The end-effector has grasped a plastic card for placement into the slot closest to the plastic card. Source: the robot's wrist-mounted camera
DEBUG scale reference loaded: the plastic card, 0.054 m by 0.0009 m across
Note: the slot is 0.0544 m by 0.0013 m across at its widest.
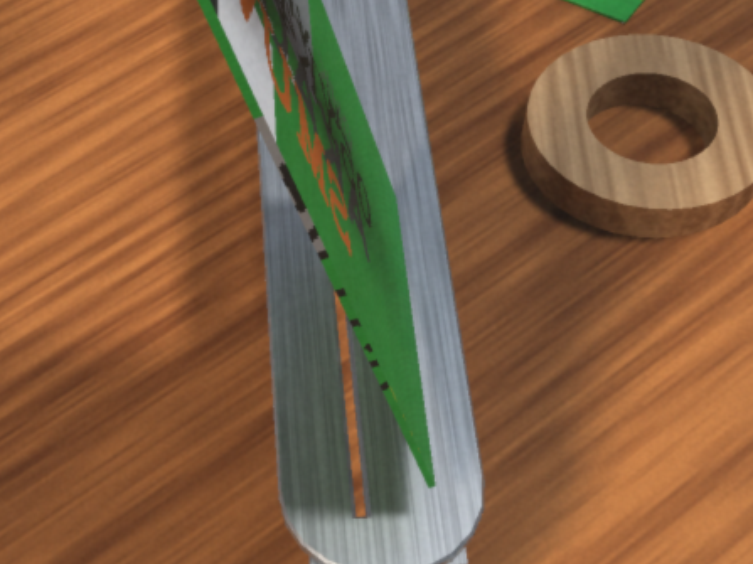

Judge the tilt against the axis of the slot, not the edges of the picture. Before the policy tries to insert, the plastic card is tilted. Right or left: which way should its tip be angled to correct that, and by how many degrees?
Left, 19.8 degrees

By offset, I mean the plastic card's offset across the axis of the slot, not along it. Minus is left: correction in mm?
-9.0 mm

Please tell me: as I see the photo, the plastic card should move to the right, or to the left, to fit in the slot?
To the left

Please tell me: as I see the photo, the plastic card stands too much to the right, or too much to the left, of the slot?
Too much to the right

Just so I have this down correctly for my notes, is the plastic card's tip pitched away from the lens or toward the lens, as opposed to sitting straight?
Toward

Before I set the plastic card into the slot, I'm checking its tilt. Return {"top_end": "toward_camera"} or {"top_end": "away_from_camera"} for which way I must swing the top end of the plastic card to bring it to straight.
{"top_end": "toward_camera"}

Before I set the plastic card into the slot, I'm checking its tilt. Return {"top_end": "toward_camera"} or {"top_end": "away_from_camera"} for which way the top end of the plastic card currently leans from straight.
{"top_end": "away_from_camera"}
